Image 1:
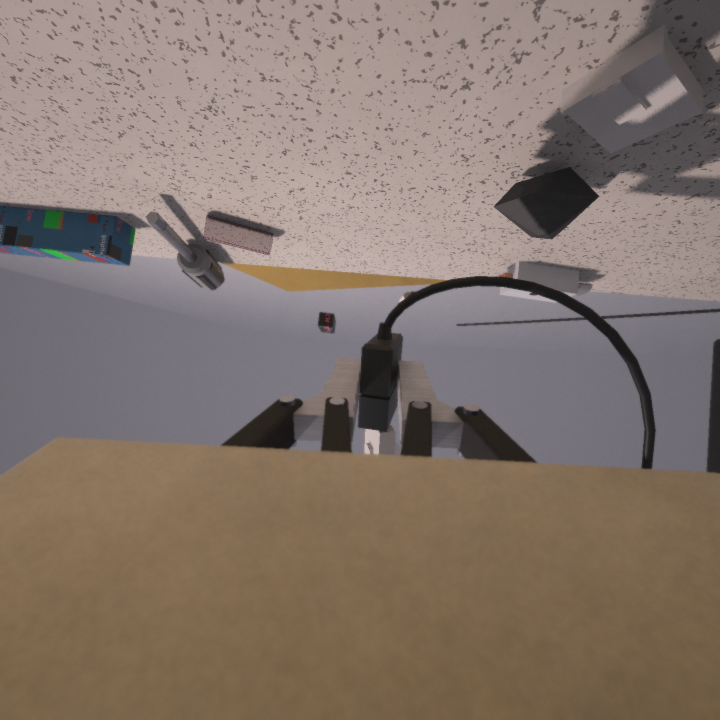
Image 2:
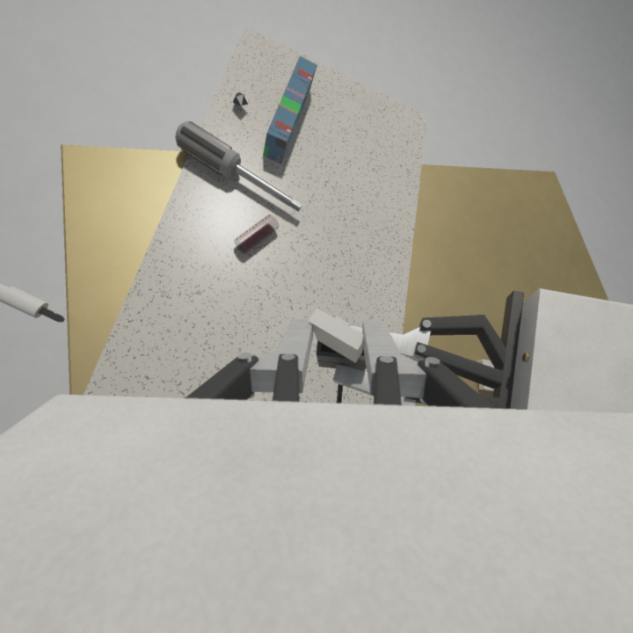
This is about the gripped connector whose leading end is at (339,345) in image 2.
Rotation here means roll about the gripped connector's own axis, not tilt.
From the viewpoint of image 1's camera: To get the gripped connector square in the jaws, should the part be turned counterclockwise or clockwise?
clockwise
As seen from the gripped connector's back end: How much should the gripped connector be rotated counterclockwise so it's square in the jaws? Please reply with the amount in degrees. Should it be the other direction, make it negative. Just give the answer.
+31
